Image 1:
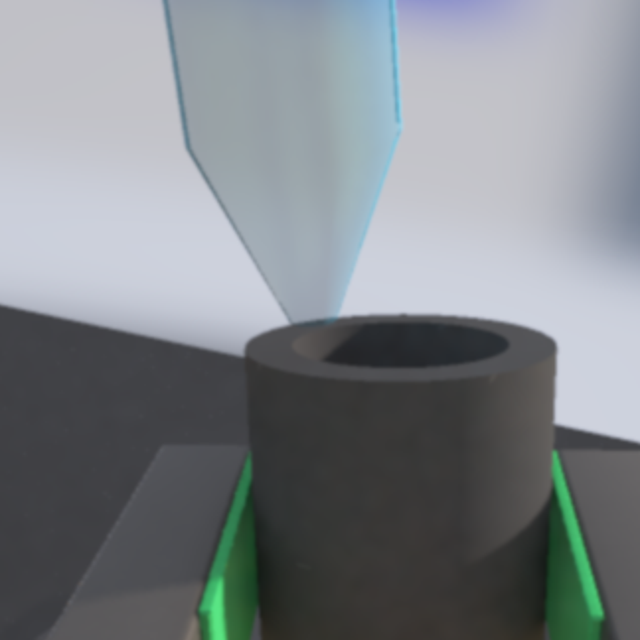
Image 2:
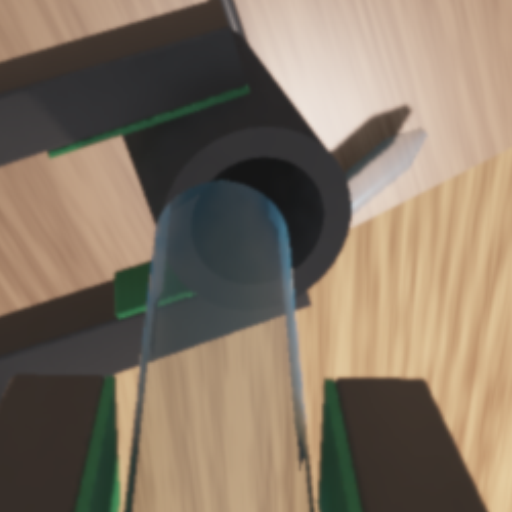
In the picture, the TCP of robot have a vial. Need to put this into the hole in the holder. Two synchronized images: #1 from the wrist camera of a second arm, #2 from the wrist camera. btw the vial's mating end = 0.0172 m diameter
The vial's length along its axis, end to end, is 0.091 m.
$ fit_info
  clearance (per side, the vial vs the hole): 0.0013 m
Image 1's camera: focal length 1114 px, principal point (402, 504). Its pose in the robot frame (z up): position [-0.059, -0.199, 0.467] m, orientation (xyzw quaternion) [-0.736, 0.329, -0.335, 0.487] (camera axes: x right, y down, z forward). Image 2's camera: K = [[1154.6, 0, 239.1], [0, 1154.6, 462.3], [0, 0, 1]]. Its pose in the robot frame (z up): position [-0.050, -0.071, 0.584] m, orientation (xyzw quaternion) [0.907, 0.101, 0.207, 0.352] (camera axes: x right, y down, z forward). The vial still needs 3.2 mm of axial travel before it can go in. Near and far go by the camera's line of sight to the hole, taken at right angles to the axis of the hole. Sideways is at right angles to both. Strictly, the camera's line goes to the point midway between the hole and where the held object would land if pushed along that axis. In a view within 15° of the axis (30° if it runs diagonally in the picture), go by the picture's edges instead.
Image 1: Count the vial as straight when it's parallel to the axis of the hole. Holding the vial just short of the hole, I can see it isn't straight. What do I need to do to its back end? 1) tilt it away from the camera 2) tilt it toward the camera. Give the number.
1
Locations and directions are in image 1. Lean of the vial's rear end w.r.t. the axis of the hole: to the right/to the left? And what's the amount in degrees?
3° left
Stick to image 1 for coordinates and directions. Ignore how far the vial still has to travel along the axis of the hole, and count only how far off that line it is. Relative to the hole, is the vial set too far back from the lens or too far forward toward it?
Too far forward toward the lens, 3.6 mm.
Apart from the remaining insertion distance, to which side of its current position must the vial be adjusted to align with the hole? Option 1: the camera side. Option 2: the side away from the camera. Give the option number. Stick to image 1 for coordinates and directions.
2
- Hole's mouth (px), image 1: (401, 343)
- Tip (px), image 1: (313, 317)
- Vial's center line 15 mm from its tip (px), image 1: (294, 140)
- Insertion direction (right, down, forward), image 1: [0.01, 0.94, 0.35]
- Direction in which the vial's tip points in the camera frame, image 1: [0.06, 0.85, 0.53]
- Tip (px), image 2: (221, 195)
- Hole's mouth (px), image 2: (258, 222)
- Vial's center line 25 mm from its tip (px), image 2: (220, 280)
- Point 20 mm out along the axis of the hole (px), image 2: (292, 286)
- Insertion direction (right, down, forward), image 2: [-0.21, -0.58, 0.79]
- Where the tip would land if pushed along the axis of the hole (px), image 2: (216, 186)
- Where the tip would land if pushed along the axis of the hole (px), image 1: (314, 353)
